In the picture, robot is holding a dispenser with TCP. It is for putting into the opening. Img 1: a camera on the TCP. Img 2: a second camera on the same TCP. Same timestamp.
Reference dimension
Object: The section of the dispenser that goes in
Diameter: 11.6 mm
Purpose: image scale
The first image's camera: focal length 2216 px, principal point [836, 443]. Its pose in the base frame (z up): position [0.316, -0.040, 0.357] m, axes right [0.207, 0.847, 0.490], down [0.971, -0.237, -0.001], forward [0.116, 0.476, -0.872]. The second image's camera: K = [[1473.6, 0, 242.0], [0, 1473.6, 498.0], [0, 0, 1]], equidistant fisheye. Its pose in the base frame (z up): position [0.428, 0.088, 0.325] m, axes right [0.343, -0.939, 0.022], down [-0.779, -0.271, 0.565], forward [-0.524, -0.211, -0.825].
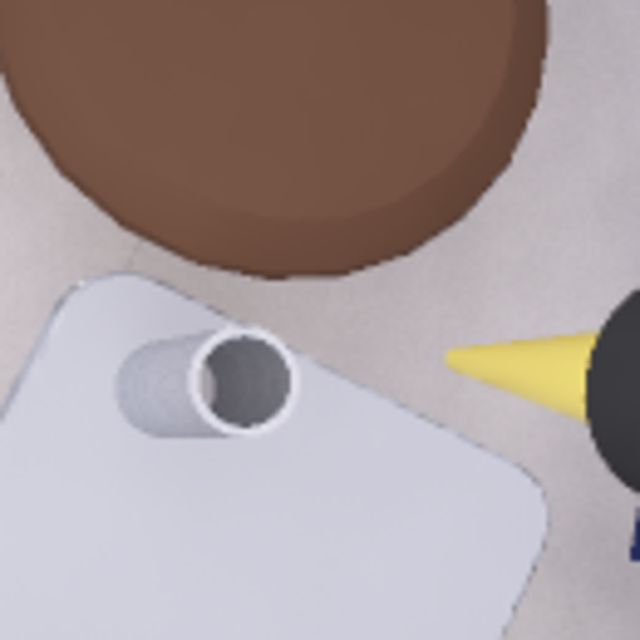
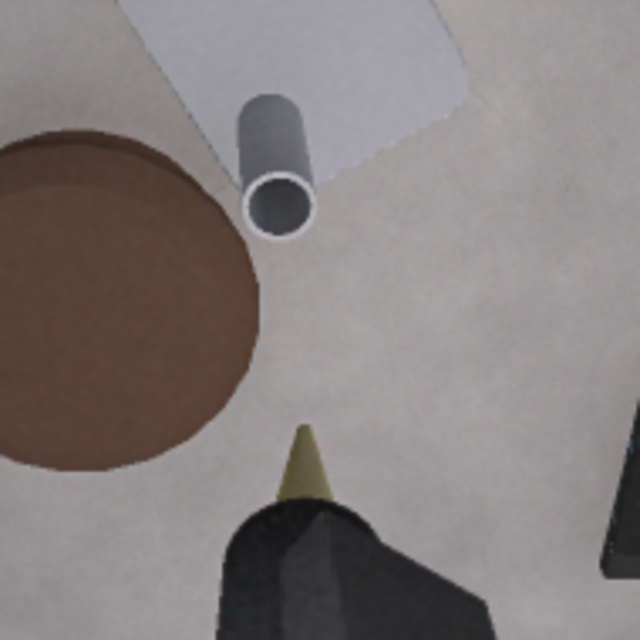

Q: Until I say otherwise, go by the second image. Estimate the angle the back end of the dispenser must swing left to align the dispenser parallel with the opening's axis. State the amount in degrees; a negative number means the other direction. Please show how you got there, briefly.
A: Tip at [304, 431]
20 mm back along its center line: [304, 489]
If it were straight, that would be at [312, 508]
The difference has a component of 6.0 px left
At about 7.39 px/mm, that's 6.0 / 7.39 = 0.8 mm
Its back end leans asin(0.8 / 20) = 2° that way, so its tip points right
Final answer: -2
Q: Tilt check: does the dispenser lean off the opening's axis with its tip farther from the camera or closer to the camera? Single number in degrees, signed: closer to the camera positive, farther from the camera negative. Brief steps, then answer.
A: Tip at [304, 431]
20 mm back along its center line: [304, 489]
If it were straight, that would be at [312, 508]
The difference has a component of 18.9 px closer to the camera
At about 6.09 px/mm, that's 18.9 / 6.09 = 3.1 mm
Its back end leans asin(3.1 / 20) = 9° that way, so its tip points farther from the camera
Final answer: -9
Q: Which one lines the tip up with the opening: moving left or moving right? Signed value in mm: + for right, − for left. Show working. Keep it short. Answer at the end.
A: Tip at [304, 431], opening at [279, 206]
Gap along the axis ≈ 83.2 mm
Pushed straight in, it lands at [279, 208]
Its miss has a component of 0.4 px left
Scale that way ≈ 5.1 px/mm
Offset = 0.4 / 5.1 = 0.1 mm
Final answer: 0.1
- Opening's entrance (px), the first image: [245, 381]
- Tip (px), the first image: [454, 359]
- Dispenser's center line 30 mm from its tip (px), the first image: [607, 379]
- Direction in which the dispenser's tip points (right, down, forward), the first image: [-0.60, -0.09, 0.80]
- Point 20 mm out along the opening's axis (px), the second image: [284, 249]
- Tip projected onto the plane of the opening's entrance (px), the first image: [244, 379]
